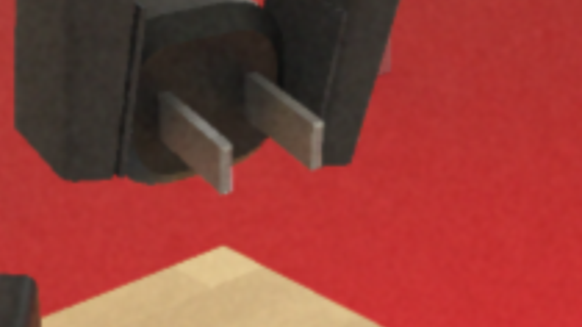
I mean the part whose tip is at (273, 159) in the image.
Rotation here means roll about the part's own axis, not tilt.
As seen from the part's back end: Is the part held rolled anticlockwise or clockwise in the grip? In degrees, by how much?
11° clockwise
